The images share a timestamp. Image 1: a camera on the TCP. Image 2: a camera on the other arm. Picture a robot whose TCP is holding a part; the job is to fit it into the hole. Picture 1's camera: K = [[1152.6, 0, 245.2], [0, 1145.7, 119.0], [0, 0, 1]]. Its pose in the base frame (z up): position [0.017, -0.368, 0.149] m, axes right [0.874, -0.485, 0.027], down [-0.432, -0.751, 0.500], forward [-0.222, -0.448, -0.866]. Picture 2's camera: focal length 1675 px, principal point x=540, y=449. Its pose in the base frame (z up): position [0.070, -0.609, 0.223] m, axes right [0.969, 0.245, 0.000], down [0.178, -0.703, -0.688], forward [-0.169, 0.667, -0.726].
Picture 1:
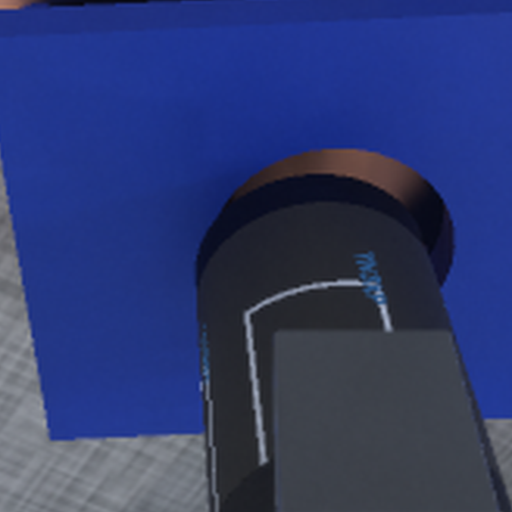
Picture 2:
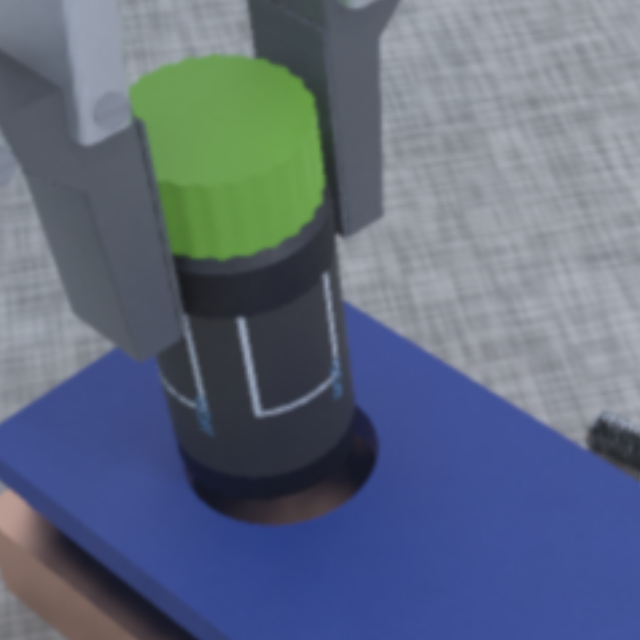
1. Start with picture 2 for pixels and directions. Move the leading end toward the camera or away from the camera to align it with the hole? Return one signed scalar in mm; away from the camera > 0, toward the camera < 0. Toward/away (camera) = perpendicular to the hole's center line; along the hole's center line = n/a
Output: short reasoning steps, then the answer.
Picture 2: leading end at x=268, y=438, hole at x=281, y=452
Picture 1: leading end at x=308, y=256, hole at x=332, y=252
Let g be the gap along the axis, d the offset away from picture 2's camera, and s the offset to the right in picture 2
s ≈ -1.6 mm
In picture 2 it looks 2.4 mm out along the axis: 0.7 g + 0.72 d = 2.4
In picture 1 it looks 0.1 mm out along the axis: 0.6 g - 0.54 d - 0.58 s = 0.1
Solving: g = 0.9 mm, d = 2.5 mm
Final answer: -2.5

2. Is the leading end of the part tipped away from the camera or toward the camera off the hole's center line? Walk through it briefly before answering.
If it were straight, the part would be seen about 45° from end-on
It's seen about 41° from end-on
Its back end leans 45 - 41 = 4° toward the camera, so its leading end points away from the camera
Final answer: Away
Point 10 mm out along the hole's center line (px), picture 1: x=340, y=305
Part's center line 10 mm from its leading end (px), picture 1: x=319, y=312
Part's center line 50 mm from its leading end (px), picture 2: x=224, y=191
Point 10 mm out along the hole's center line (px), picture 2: x=274, y=406
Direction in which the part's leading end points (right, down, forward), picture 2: [-0.01, 0.64, 0.77]
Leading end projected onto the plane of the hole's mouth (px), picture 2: x=269, y=442
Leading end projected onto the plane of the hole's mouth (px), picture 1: x=307, y=252
